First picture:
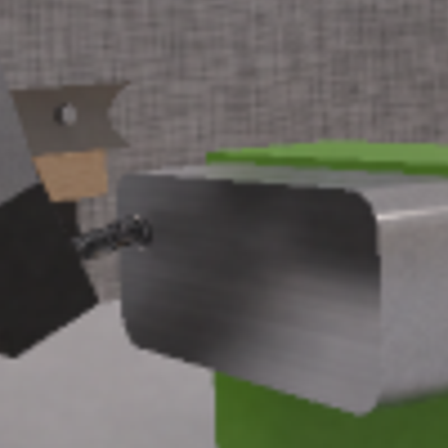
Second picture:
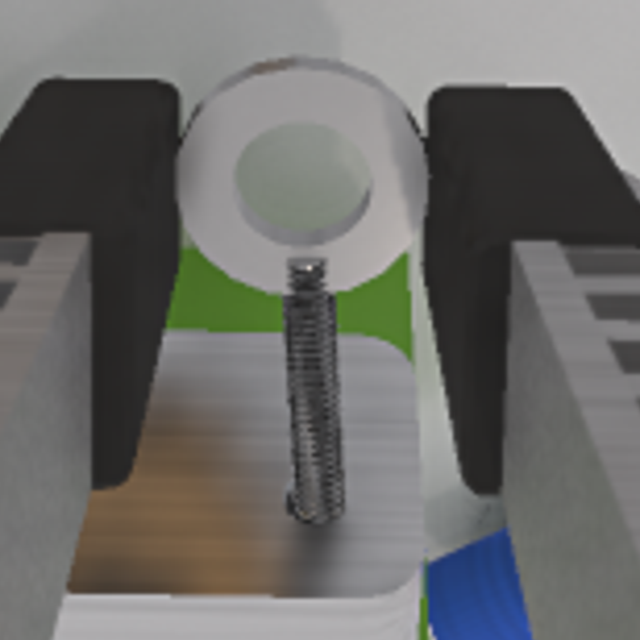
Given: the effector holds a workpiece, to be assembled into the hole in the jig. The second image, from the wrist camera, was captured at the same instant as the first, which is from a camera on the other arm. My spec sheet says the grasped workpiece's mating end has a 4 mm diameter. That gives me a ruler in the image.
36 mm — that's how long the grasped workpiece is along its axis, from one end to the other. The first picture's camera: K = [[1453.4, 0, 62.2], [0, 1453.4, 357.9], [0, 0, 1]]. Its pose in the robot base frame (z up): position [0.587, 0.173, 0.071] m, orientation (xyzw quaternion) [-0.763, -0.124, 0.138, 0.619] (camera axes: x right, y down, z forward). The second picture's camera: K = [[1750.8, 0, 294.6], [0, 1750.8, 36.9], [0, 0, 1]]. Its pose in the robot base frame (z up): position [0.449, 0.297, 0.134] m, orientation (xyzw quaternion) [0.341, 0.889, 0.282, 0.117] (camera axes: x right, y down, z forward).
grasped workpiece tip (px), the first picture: (138, 226)
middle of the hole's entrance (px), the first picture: (143, 234)
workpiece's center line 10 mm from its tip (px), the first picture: (82, 249)
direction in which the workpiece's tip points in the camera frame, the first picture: [0.83, -0.36, 0.42]
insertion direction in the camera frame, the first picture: [0.90, -0.14, 0.42]
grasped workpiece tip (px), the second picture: (320, 505)
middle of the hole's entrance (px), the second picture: (315, 498)
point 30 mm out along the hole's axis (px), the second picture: (323, 198)
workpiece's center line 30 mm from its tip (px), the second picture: (300, 147)
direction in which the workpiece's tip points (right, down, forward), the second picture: [0.05, 0.92, 0.38]
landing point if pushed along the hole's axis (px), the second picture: (320, 510)
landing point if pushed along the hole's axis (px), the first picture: (141, 226)
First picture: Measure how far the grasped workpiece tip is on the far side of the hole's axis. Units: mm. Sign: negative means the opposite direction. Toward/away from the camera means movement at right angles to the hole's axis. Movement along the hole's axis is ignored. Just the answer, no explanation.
0
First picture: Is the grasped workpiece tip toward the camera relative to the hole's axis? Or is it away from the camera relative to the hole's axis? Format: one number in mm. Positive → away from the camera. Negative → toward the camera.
0
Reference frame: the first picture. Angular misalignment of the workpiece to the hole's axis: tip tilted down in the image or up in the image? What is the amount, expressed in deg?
up, 13.5°
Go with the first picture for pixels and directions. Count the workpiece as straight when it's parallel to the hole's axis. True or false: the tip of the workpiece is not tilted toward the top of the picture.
False
